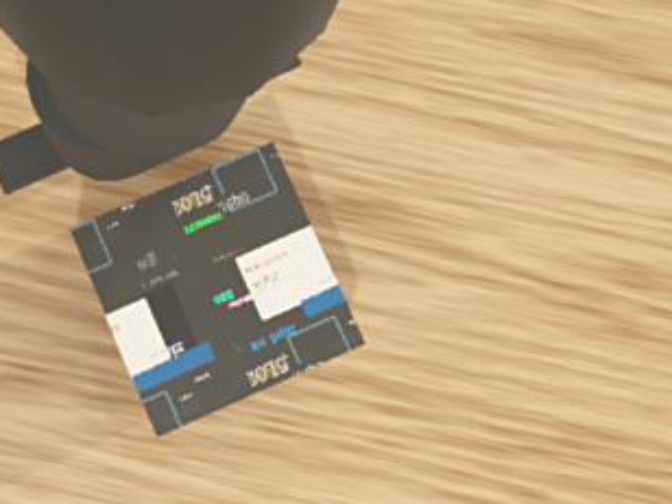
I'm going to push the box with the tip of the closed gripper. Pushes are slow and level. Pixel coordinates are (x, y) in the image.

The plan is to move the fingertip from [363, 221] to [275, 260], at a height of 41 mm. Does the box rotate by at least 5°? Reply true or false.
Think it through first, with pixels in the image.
In the image, it goes mostly left.
The center of mass is at [210, 286]. Projected to the push's height, it's at [215, 285].
The push's line passes through the center of mass.
Pushing left, through the center of mass, slides it with almost no turn.
Answer: false
